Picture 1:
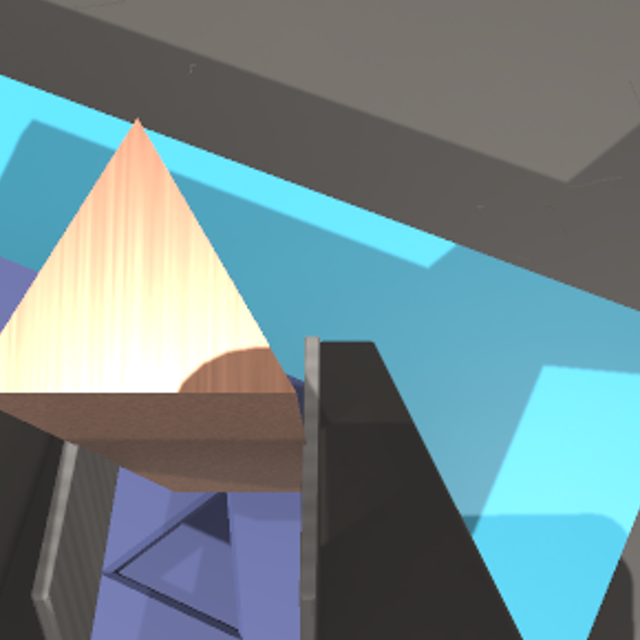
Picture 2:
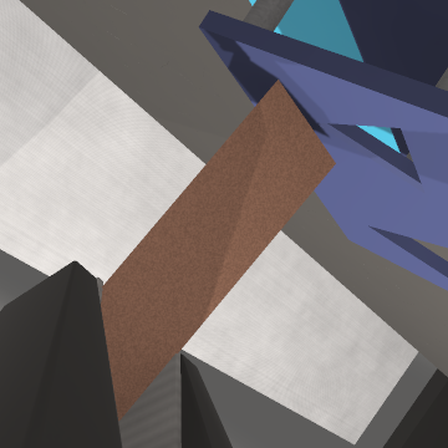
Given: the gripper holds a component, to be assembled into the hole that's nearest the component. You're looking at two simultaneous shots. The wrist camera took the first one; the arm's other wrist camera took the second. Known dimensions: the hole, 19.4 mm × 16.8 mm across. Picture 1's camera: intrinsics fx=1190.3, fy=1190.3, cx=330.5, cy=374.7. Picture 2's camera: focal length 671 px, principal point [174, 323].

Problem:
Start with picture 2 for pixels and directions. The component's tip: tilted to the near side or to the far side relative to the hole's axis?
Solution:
Far side

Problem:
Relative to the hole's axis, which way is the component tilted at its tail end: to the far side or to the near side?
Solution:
Near side

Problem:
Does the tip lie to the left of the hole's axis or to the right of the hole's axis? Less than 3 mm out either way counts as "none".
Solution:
Left

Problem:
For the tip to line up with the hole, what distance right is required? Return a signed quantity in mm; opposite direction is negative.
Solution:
14.9

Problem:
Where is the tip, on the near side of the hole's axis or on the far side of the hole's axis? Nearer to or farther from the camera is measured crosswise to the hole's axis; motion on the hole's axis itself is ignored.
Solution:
Far side

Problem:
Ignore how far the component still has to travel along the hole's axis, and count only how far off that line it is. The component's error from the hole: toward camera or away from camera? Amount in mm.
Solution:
Away from camera, 7.2 mm.

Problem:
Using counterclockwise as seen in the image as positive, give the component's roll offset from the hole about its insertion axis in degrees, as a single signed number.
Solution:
24

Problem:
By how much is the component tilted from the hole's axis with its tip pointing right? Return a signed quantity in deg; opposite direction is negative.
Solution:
6

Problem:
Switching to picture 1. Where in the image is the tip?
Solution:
[245, 450]

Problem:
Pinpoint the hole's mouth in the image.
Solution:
[190, 562]

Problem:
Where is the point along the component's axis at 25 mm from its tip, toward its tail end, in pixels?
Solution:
[229, 429]

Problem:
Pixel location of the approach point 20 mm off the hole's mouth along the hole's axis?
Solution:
[143, 555]

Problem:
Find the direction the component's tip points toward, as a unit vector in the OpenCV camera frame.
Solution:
[0.00, 0.16, 0.99]

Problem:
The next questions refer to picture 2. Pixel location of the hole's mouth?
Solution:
[378, 149]

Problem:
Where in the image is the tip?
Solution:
[288, 121]

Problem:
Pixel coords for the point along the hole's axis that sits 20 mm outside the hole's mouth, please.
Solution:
[308, 254]

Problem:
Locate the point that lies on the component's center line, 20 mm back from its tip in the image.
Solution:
[213, 209]

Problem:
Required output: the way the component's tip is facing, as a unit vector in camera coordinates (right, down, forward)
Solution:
[0.64, -0.77, 0.07]

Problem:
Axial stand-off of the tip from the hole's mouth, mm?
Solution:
1.9 mm

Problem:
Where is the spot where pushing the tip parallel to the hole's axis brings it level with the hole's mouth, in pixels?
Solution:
[294, 111]

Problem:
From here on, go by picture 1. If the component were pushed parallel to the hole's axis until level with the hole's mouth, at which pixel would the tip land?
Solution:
[248, 452]
